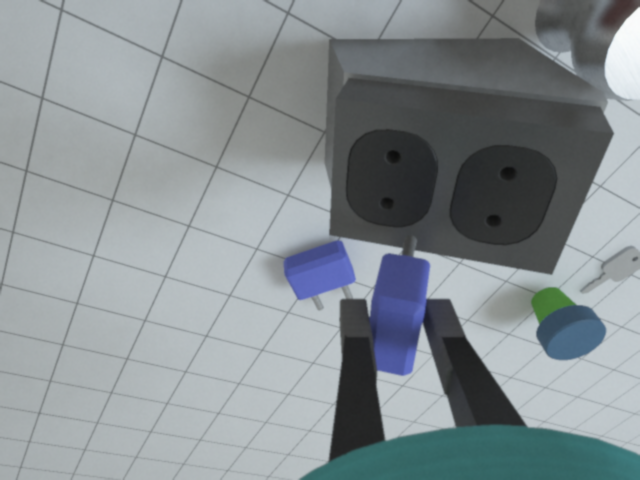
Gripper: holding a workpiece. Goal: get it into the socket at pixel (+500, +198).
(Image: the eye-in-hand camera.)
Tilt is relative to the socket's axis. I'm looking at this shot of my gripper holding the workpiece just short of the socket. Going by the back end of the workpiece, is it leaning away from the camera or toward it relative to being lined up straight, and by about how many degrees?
Away from the camera, 2°

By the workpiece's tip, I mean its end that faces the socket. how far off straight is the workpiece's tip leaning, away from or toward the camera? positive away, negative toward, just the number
-2°

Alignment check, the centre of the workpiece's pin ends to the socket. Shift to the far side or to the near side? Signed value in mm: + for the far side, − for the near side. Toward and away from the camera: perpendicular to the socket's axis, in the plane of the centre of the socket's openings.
-26

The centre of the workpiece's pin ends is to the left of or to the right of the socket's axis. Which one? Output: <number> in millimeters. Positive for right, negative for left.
-31

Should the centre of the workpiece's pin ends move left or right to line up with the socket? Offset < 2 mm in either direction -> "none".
right

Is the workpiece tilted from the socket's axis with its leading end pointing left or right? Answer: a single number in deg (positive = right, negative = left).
+1

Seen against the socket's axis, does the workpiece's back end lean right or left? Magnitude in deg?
1° left
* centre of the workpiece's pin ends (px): (407, 258)
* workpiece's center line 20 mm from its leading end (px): (400, 294)
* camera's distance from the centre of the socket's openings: 17.5 cm
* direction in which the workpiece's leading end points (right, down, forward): [0.26, -0.62, 0.74]
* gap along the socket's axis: 4 mm
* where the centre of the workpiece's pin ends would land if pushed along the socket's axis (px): (408, 252)
